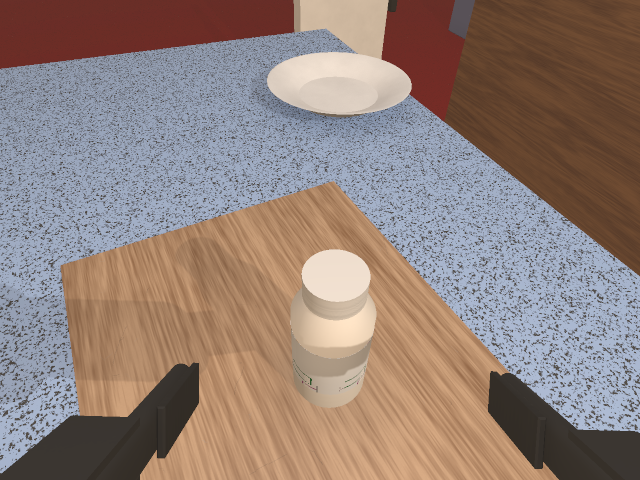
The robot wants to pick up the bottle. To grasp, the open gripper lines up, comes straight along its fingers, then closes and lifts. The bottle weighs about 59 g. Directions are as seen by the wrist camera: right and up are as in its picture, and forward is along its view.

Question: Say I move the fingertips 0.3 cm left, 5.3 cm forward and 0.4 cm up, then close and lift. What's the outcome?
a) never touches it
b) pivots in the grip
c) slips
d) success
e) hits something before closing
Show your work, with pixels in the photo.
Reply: Open fingertips: [226, 336] and [436, 342]
Their height above the table: 4.2 cm
Way in: clear.
The fingers overlap it by 2.2 cm from their tips.
Width at the pads: 3.7 cm
Once gripped, the pads press on it about 5° from head-on.
Weight: about 59 g
Center of mass: [331, 335]
The pads can hold that.
Answer: d

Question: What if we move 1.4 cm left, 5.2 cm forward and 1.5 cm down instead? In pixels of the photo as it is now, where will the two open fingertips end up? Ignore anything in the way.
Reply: [201, 376] and [412, 382]

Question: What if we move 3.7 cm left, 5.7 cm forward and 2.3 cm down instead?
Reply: [157, 390] and [362, 396]

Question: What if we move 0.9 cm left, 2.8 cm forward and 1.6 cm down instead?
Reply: [197, 399] and [439, 406]

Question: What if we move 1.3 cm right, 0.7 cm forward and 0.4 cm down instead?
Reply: [241, 386] and [516, 393]

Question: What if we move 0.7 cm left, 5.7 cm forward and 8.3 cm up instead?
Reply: [219, 167] and [426, 173]

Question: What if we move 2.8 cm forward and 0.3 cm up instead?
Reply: [219, 352] and [460, 359]
